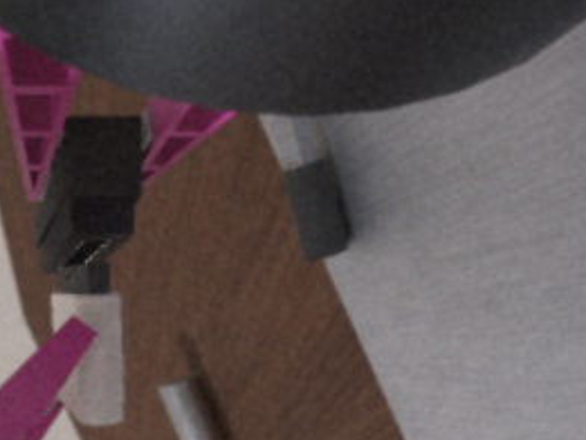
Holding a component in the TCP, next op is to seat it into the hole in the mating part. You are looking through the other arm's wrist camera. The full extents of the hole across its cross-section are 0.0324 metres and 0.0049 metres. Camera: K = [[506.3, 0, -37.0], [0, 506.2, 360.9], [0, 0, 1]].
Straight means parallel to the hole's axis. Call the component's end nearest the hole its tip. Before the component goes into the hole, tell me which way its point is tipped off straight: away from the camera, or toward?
Toward
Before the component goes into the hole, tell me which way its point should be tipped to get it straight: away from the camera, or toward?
Away
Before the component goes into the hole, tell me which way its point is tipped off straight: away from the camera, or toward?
Toward
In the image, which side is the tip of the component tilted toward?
Left
